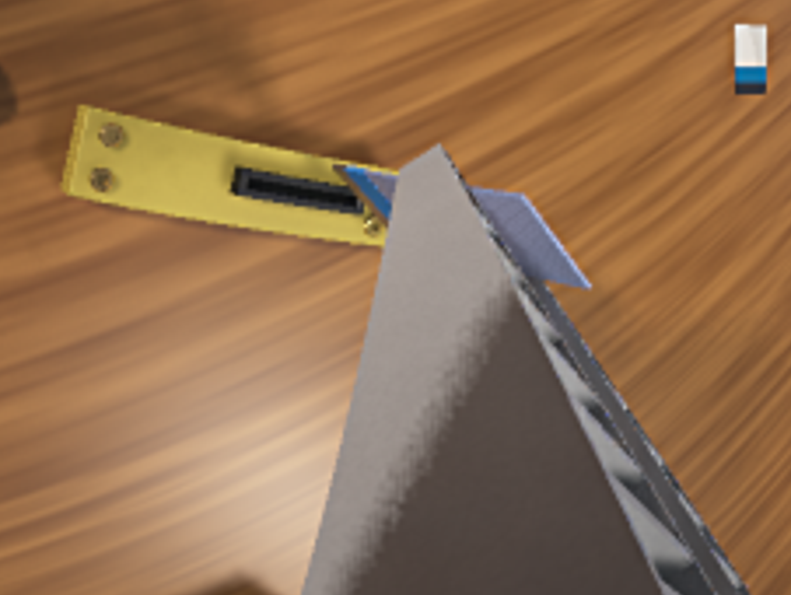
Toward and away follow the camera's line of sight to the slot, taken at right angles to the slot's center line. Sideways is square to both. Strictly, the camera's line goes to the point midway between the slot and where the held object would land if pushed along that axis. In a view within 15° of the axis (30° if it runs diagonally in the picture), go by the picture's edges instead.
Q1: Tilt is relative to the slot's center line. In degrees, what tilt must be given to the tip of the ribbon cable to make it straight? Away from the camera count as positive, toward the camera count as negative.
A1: +5°
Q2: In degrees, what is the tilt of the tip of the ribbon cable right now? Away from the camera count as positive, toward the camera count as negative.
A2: -5°
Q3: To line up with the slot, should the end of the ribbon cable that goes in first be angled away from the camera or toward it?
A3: away
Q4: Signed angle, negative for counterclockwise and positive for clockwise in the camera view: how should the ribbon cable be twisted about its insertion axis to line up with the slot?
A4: -32°
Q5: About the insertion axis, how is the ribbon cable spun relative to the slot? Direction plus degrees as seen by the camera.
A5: CW 32°
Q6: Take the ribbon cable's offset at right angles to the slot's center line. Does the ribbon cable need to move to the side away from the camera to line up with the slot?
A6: No
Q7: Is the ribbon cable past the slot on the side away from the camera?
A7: Yes
